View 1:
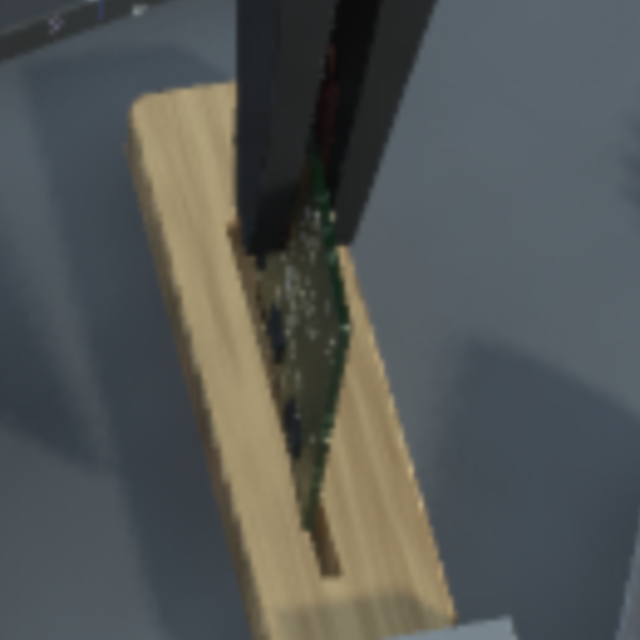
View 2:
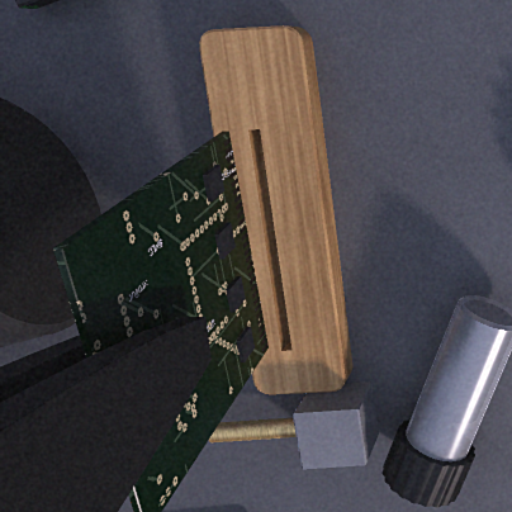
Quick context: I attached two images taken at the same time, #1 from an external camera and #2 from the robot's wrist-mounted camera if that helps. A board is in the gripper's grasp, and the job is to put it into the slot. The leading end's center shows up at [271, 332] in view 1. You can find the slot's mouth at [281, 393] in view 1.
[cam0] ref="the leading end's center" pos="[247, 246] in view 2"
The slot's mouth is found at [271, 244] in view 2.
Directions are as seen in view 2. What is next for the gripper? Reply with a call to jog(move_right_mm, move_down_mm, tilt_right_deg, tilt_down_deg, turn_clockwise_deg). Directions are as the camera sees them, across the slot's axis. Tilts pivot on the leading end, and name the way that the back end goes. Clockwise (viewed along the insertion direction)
jog(1.7, 2.6, 2, -10, -3)
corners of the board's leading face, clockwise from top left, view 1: [232, 147], [244, 146], [312, 524], [300, 526]
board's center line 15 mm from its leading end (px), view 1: [279, 284]
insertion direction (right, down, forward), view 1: [-0.01, 0.65, 0.76]
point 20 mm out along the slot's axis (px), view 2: [242, 266]
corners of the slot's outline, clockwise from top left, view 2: [248, 129], [259, 129], [292, 350], [281, 350]
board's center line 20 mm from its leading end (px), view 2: [213, 283]
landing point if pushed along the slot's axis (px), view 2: [263, 235]
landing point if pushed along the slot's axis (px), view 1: [266, 379]

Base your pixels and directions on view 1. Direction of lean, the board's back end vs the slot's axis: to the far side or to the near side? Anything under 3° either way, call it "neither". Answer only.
near side
